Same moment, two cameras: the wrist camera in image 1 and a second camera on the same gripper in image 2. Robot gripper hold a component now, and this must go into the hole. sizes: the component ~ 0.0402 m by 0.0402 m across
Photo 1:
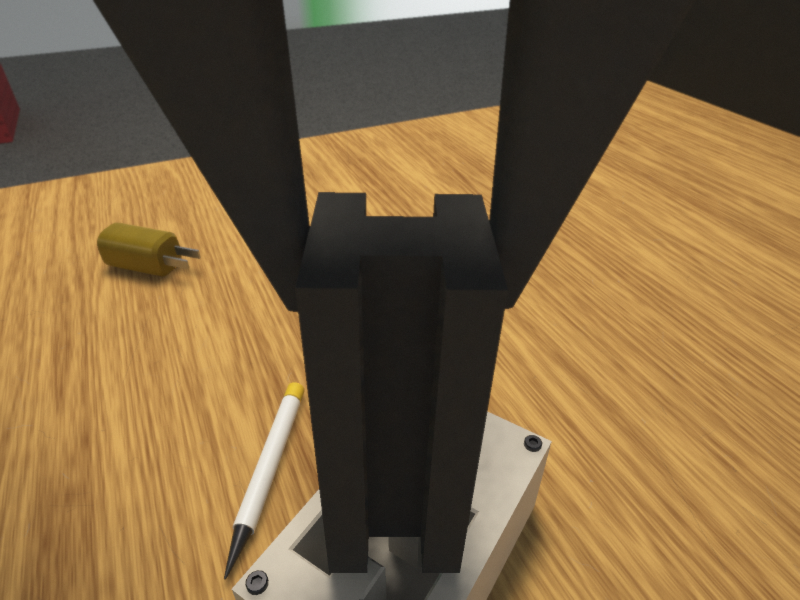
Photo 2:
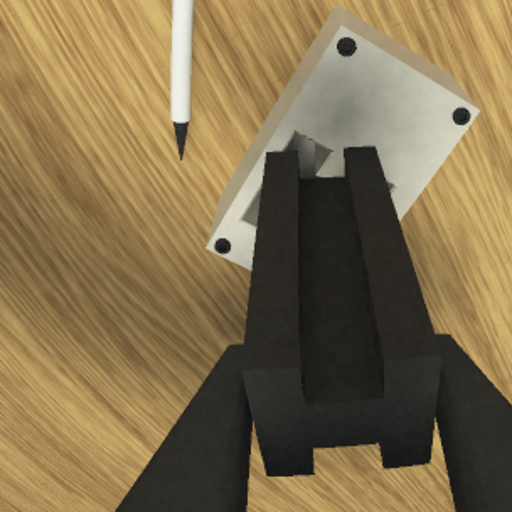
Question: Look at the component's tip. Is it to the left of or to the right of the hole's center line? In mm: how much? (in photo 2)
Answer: 2.7 mm right

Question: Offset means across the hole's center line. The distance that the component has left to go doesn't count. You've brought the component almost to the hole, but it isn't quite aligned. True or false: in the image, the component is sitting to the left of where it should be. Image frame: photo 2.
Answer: False

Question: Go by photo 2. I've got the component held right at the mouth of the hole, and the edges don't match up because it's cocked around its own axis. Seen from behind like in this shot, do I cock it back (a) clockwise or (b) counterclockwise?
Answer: a

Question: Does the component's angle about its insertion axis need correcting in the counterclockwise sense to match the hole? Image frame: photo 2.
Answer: No.

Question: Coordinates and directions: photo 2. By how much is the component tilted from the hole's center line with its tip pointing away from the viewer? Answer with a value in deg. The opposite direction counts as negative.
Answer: 0.6

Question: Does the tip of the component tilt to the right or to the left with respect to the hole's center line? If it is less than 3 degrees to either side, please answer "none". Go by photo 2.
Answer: none

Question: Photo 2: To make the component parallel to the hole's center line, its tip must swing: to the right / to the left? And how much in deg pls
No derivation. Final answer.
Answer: 1.1 degrees right

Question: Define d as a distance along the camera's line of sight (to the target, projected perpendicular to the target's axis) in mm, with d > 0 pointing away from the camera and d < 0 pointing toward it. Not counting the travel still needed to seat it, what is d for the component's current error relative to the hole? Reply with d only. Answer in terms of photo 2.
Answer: -4.5
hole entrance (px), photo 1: (386, 529)
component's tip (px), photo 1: (394, 513)
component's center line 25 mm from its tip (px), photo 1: (395, 468)
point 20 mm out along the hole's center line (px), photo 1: (385, 495)
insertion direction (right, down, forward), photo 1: [0.00, 0.78, 0.62]
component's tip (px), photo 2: (323, 197)
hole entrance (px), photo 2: (316, 204)
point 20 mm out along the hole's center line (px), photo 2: (317, 232)
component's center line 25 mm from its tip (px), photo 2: (326, 232)
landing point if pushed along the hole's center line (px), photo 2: (323, 194)
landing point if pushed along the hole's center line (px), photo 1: (394, 517)
